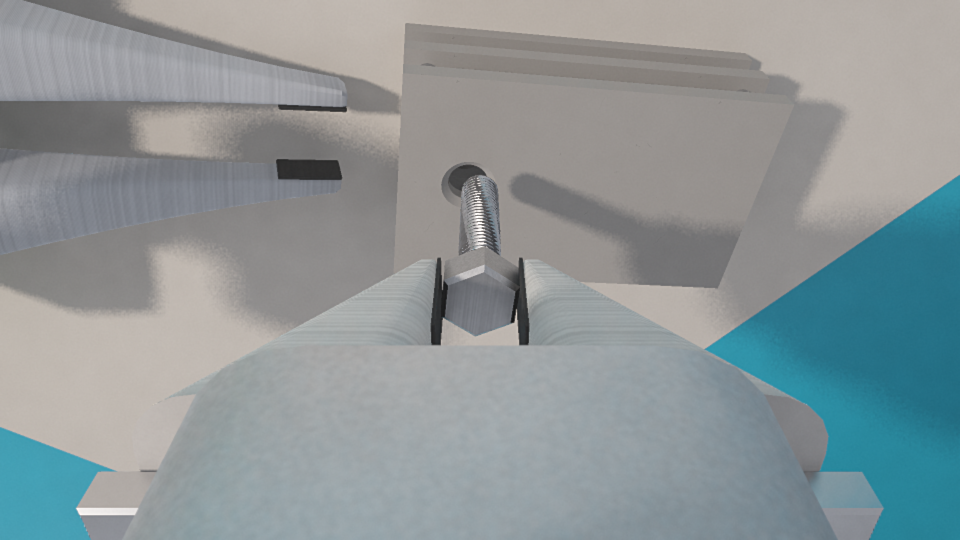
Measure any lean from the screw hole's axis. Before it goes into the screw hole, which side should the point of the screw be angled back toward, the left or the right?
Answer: It should be angled back toward the left.
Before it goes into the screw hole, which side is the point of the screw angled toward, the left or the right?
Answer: It's angled toward the right.
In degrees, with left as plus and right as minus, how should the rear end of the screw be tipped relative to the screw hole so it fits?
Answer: -3°
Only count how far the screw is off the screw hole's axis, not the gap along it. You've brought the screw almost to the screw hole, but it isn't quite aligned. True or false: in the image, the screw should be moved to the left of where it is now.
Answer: True
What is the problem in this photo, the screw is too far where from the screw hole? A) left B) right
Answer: B
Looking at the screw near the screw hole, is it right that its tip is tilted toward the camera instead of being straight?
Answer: No
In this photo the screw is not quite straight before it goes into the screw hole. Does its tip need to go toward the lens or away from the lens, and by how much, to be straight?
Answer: Toward the lens, 7°
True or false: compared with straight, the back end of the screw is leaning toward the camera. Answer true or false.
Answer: true
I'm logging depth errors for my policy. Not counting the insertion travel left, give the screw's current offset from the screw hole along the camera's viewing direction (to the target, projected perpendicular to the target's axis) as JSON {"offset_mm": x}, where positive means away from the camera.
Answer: {"offset_mm": -5}
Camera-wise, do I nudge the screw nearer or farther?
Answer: farther
